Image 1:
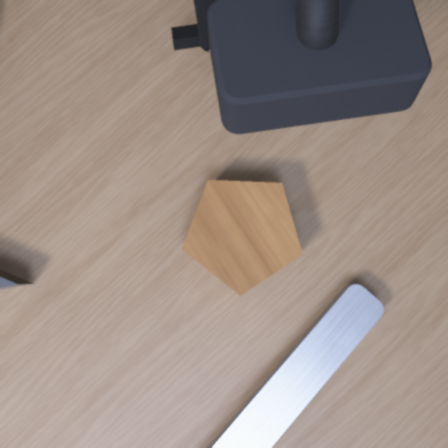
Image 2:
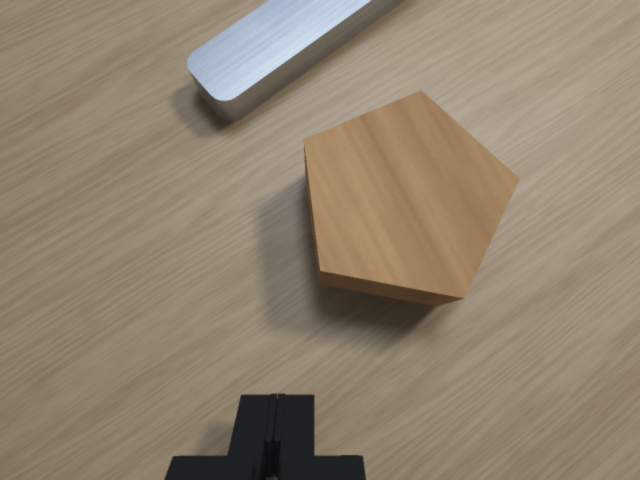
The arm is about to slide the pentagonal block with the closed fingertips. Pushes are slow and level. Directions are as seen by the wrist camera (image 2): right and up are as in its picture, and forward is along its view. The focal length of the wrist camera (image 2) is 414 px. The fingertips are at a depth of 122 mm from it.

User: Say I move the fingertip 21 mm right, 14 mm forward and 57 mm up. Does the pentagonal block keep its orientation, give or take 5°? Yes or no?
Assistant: No
